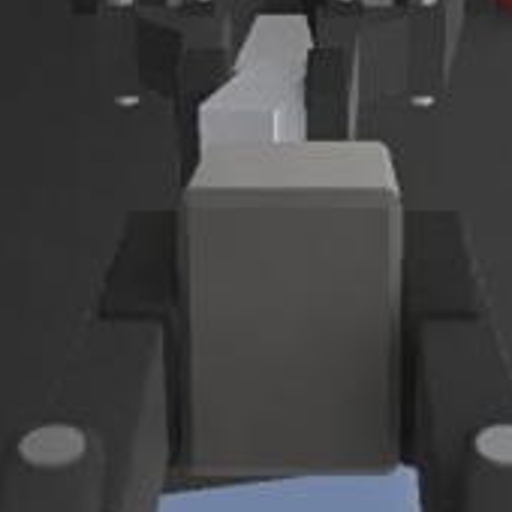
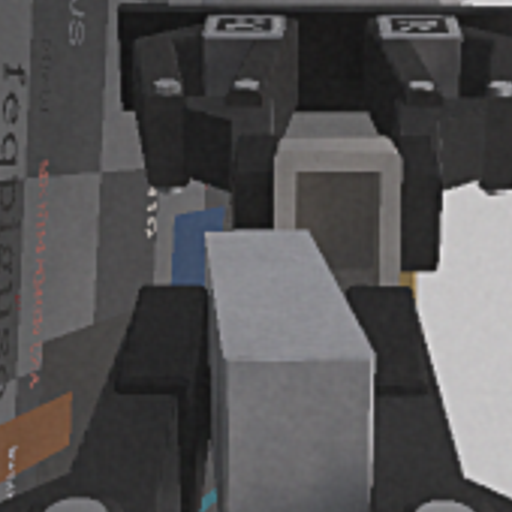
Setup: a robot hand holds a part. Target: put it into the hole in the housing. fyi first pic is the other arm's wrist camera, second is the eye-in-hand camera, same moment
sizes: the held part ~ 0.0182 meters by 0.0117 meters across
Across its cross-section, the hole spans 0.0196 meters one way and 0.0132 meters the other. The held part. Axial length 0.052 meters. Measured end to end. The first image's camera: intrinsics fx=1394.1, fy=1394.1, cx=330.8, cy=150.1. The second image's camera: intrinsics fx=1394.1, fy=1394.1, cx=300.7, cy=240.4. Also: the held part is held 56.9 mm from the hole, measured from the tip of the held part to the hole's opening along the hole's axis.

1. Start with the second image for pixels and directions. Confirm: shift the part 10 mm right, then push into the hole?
No. Tilt the part's rear end 6° left, pivoting on its tip. Then make that move, and guide it straight in.
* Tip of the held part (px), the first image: (238, 168)
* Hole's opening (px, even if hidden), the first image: (297, 259)
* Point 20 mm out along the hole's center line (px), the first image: (301, 219)
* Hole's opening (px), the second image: (337, 235)
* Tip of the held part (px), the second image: (256, 307)
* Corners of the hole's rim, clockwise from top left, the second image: (294, 171), (380, 172), (378, 297), (294, 296)
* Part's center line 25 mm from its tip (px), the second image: (272, 369)
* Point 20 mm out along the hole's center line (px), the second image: (339, 257)
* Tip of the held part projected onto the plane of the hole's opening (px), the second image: (271, 232)
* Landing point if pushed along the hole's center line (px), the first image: (203, 263)
